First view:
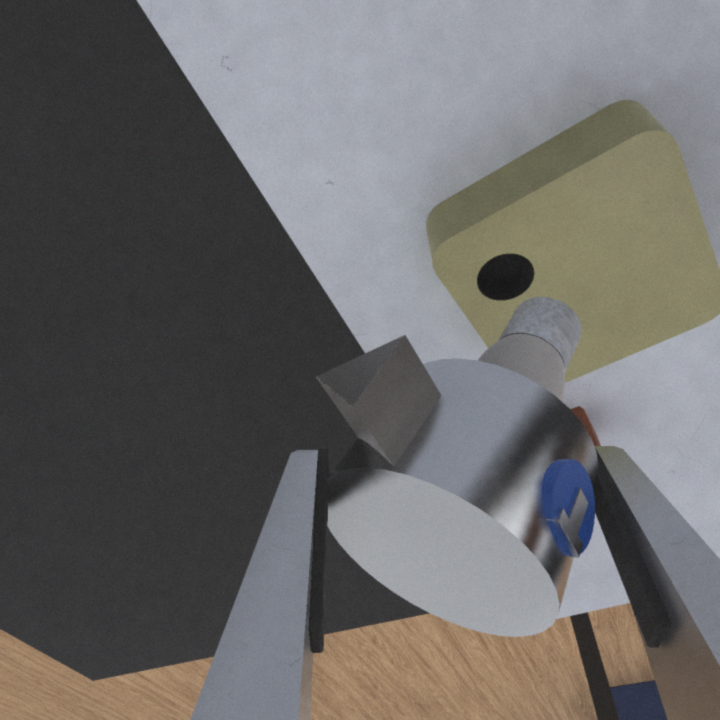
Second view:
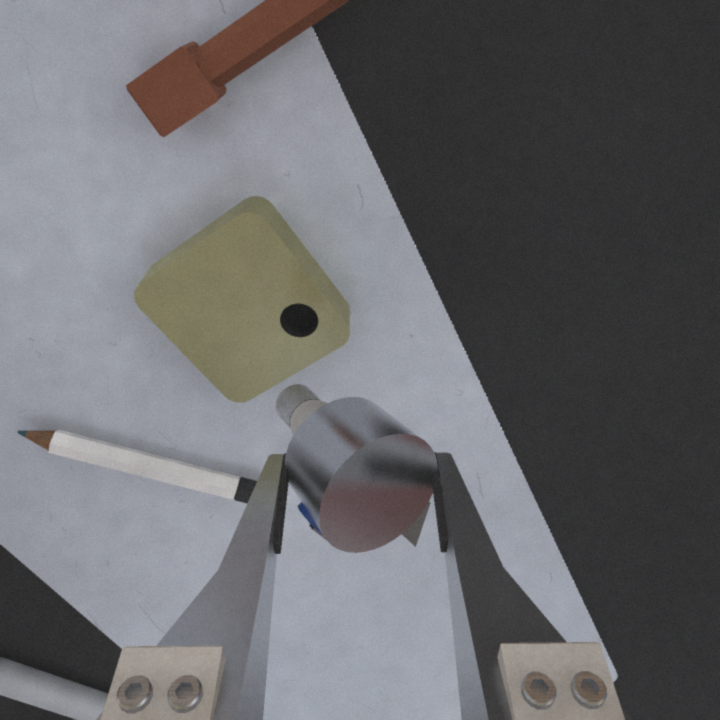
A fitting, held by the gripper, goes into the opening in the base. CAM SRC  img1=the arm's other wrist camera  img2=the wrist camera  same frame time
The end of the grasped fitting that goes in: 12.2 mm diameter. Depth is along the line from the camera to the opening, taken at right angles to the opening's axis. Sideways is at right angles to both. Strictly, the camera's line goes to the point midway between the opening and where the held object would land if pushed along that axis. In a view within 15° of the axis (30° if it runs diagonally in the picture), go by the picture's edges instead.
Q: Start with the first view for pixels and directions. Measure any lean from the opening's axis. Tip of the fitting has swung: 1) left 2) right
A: 2
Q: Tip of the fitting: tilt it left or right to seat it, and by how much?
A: Left by 29°
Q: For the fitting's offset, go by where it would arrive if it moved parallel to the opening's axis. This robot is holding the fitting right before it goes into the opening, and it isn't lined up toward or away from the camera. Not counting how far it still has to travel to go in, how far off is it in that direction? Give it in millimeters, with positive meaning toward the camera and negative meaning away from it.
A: +10.3 mm
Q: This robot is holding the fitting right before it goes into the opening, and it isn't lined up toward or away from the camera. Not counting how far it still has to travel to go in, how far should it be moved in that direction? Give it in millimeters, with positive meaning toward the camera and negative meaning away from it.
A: -10.3 mm
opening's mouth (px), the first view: (505,277)
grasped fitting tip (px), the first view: (547,323)
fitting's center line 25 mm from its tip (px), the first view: (498,421)
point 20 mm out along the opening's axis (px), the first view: (523,334)
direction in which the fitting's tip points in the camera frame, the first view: [0.48, -0.64, 0.60]
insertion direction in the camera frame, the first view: [-0.02, -0.67, 0.74]
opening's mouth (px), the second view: (299,320)
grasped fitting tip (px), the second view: (293,401)
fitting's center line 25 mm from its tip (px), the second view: (332,442)
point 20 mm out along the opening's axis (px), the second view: (294,351)
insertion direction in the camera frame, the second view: [-0.01, -0.53, 0.85]
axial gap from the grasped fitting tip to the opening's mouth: 30.5 mm
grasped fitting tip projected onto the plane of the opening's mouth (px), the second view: (300,349)
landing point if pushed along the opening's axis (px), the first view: (513,234)
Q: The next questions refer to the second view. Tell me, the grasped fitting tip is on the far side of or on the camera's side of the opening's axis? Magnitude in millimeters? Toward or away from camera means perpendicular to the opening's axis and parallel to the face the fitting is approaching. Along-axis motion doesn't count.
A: 11.1 mm to the far side
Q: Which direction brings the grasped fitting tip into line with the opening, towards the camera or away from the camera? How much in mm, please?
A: 11.1 mm towards
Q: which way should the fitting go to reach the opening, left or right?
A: left
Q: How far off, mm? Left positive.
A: -2.0 mm
